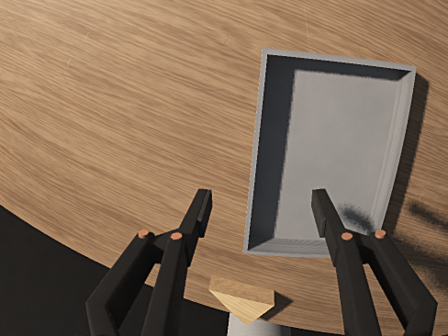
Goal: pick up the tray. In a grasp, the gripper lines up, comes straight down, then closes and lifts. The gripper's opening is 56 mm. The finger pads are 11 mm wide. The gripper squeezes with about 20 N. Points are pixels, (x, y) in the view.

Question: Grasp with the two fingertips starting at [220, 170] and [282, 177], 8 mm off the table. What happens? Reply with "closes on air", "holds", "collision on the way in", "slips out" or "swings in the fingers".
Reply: holds
